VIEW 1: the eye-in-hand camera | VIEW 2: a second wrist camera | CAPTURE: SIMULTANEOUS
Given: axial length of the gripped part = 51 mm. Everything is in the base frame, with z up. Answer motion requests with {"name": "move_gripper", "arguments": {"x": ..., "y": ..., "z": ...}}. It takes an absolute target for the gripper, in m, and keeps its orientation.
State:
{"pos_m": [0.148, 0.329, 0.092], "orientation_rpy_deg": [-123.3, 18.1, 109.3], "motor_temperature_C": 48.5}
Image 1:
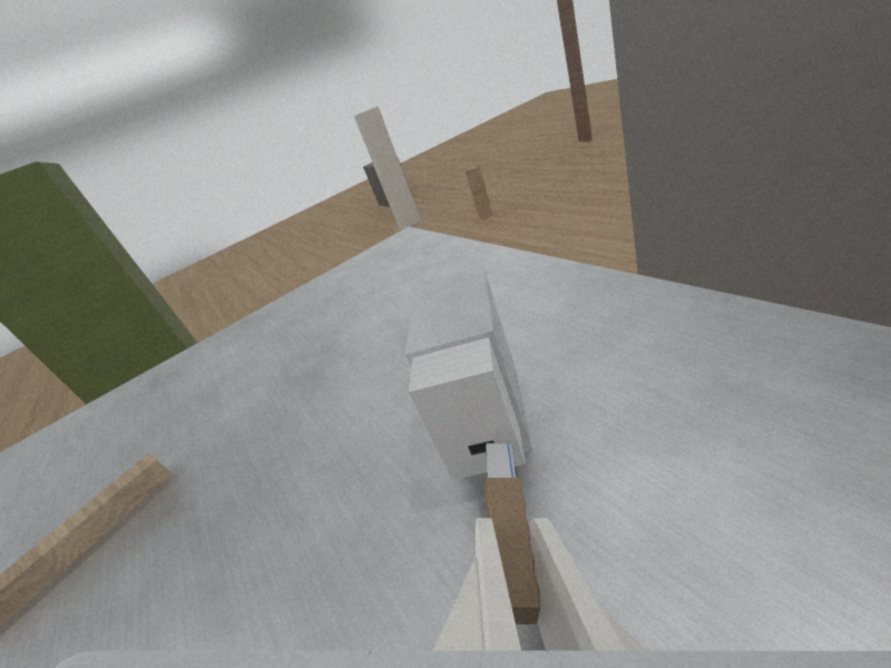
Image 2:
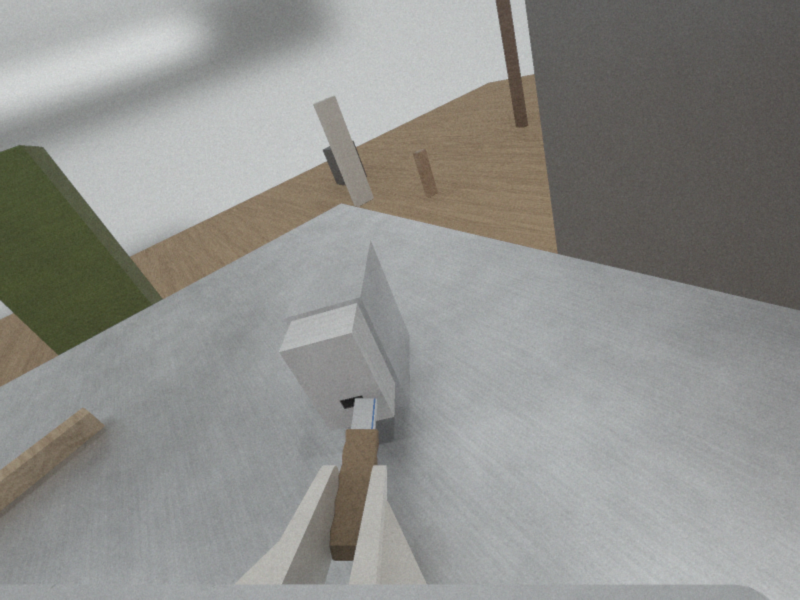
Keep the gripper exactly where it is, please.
{"name": "move_gripper", "arguments": {"x": 0.148, "y": 0.329, "z": 0.092}}
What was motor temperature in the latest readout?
48.5 C
